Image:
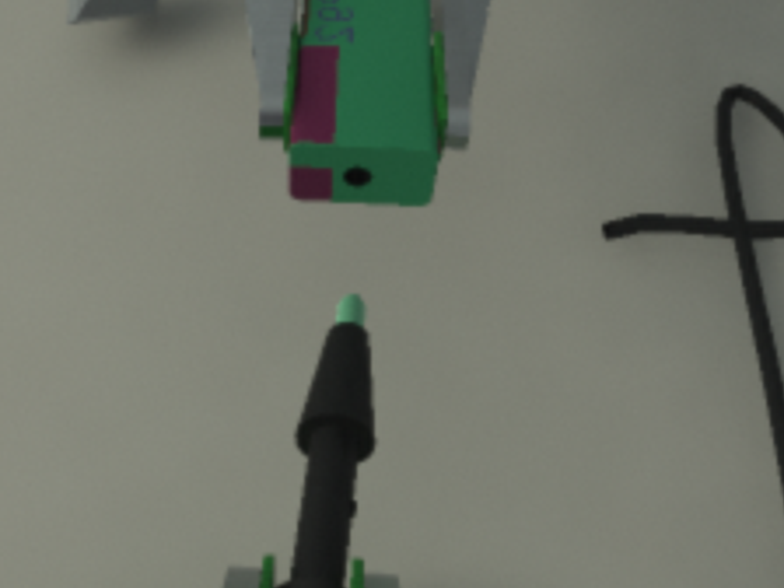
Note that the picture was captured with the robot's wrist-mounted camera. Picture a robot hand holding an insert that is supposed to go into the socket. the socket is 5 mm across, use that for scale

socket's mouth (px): (357, 176)

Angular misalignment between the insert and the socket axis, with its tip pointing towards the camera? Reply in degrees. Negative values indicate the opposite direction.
-13.1

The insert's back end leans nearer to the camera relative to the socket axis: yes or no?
yes
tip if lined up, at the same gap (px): (354, 281)

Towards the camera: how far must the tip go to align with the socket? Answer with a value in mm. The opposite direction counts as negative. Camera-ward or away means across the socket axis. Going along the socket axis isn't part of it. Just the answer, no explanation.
5

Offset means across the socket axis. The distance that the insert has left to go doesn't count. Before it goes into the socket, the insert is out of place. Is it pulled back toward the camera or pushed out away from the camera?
Pushed out
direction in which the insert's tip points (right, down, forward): [0.08, -0.65, 0.76]
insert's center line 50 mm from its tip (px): (319, 562)

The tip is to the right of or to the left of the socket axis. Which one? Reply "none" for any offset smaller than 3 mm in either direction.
none
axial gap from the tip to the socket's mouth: 22 mm

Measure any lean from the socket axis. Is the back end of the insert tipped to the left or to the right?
left

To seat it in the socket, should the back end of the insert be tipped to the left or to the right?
right
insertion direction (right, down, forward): [0.02, -0.81, 0.59]
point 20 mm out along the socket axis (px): (355, 270)
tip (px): (353, 299)
